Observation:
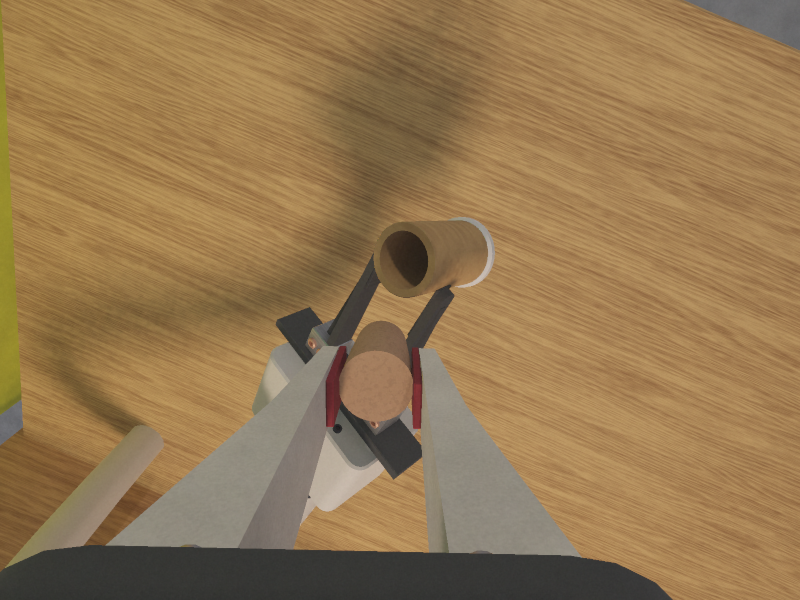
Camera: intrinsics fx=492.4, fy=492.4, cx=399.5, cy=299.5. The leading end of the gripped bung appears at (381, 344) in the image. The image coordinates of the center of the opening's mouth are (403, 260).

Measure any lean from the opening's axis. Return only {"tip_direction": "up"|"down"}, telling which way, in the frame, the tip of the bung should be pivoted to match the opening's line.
{"tip_direction": "down"}

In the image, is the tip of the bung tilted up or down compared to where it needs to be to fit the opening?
up

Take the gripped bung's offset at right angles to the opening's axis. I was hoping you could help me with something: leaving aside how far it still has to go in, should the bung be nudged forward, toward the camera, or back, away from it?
forward

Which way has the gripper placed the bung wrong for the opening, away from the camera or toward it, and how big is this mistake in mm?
Away from the camera, 16.5 mm.

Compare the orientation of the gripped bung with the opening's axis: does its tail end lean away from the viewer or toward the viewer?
Toward

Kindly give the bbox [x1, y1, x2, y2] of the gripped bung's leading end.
[356, 320, 406, 368]

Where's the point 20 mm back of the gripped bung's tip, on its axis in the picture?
(379, 360)

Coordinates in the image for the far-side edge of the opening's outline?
(380, 267)

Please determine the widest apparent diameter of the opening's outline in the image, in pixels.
59

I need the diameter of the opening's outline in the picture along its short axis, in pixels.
48

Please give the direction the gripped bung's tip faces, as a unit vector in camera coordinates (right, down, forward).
[0.00, -0.21, 0.98]

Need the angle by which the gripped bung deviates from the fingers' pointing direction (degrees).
0.0

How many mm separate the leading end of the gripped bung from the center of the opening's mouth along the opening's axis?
5.9 mm

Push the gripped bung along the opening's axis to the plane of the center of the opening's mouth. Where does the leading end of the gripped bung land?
(390, 341)
